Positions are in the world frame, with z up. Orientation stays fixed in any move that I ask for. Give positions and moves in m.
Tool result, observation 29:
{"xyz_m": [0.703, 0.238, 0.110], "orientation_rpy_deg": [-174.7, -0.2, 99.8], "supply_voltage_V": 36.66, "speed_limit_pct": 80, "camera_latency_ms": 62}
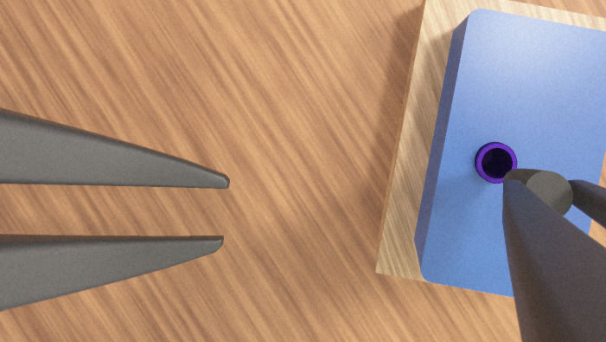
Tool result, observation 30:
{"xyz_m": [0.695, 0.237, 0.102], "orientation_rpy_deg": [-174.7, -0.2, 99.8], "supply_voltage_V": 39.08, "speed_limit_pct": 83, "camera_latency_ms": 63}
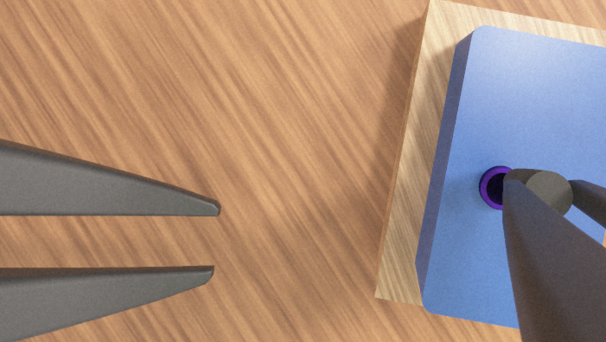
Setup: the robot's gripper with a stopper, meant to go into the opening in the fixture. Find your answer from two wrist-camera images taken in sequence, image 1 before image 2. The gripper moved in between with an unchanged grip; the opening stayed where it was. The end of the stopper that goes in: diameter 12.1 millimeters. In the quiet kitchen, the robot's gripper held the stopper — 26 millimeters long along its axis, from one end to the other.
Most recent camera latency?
63 ms
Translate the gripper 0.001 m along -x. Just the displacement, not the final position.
[-0.001, 0.000, 0.000]
